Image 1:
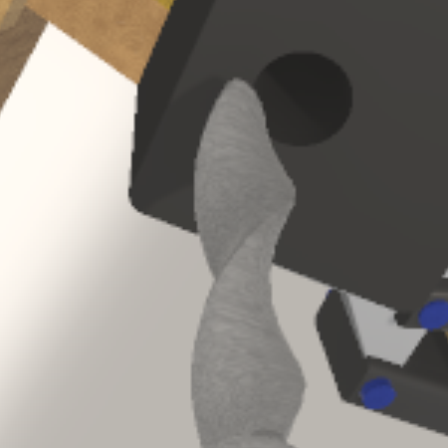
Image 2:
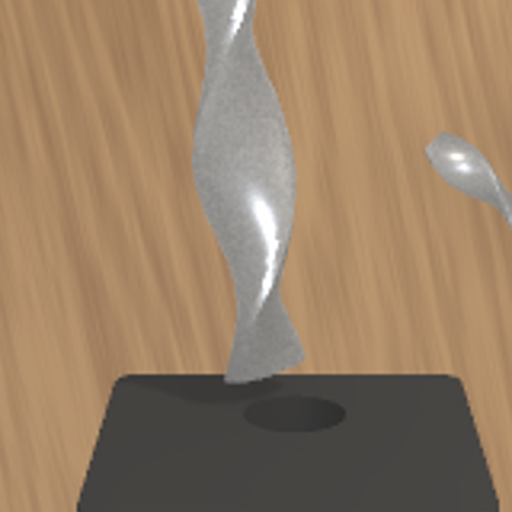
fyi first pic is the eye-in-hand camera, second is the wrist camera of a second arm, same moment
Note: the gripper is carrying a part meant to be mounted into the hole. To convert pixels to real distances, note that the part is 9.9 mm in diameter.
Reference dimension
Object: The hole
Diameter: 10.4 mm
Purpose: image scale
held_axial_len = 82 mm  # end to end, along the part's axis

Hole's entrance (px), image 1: (301, 100)
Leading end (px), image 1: (243, 121)
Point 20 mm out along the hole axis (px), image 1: (309, 214)
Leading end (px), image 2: (265, 367)
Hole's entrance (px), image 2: (294, 413)
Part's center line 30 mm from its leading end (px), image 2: (232, 64)
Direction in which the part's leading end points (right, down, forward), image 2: [0.09, 0.85, 0.52]
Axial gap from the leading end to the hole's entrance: 3.1 mm
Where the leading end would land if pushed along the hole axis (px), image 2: (266, 395)
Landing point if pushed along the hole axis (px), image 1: (243, 105)
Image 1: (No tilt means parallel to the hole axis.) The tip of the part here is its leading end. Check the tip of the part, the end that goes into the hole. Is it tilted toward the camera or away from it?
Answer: Toward the camera
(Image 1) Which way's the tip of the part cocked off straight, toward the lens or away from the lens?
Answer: Toward
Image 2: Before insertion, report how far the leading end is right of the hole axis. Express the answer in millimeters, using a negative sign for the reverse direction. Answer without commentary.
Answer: -2.9
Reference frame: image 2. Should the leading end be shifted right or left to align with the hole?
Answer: Right
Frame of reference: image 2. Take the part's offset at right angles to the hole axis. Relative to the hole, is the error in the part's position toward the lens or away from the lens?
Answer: Away from the lens
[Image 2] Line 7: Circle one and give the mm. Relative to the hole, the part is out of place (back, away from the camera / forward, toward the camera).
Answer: Back, away from the camera, 5.2 mm
